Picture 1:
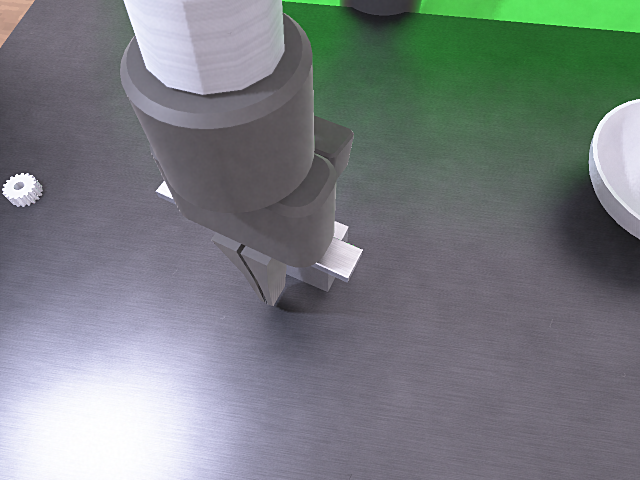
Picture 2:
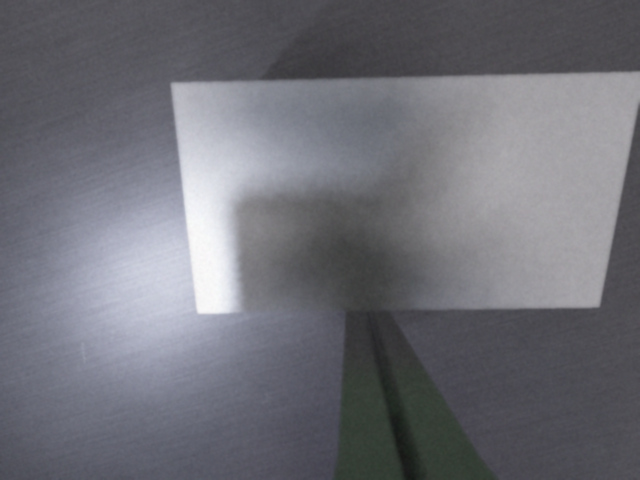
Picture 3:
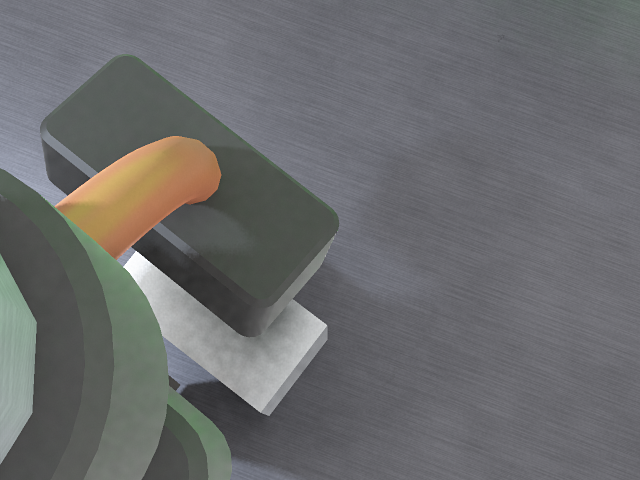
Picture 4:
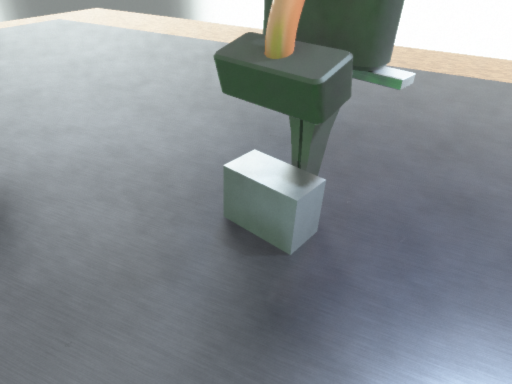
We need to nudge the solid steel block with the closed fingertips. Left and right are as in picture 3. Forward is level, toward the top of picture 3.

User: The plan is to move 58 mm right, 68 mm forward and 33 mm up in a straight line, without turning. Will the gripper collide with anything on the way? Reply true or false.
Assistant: true
